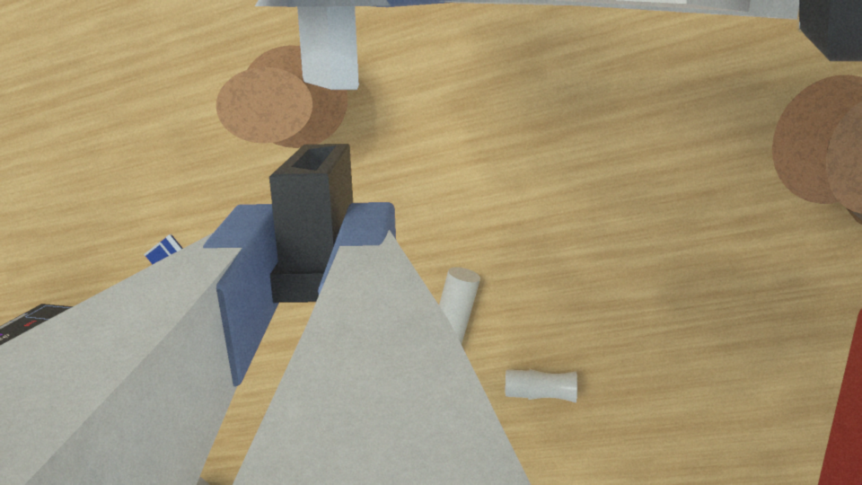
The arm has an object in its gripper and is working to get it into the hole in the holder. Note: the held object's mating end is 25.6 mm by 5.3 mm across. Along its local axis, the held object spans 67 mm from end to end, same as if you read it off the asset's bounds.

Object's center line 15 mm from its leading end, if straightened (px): (322, 21)
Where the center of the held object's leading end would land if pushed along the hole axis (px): (330, 133)
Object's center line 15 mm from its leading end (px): (322, 21)
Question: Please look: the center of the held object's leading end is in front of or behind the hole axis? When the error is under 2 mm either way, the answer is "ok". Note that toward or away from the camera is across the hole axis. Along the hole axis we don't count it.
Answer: Behind
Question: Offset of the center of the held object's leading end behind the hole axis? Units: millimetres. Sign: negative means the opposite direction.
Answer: 30.1
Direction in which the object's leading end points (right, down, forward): [0.00, 0.93, 0.37]
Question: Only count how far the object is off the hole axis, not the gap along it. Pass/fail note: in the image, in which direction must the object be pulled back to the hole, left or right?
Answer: Left
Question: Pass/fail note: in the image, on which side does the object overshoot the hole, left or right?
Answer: Right
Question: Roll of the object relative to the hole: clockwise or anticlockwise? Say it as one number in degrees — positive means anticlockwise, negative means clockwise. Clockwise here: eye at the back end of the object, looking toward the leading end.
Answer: 32.4
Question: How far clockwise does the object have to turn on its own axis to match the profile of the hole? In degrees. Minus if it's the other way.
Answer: 32.4
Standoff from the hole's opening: 12.3 mm
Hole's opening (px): (313, 157)
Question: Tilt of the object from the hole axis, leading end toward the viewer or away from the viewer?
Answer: Away
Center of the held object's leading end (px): (326, 84)
